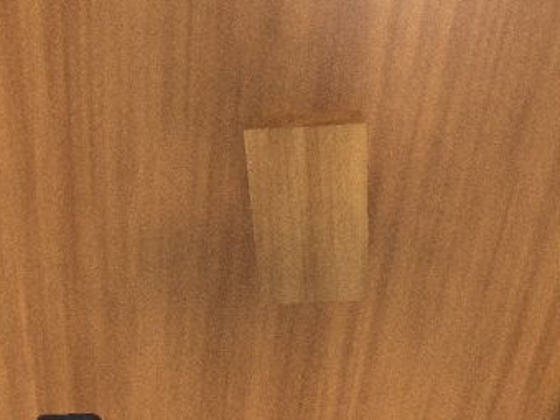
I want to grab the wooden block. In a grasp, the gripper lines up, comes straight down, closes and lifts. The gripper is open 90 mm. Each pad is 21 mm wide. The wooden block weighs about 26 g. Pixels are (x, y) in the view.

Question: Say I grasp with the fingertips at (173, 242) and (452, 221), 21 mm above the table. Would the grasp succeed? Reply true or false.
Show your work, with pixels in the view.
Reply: Way in: clear.
Between the pads: nothing. They close 2 mm short of it.
Answer: false
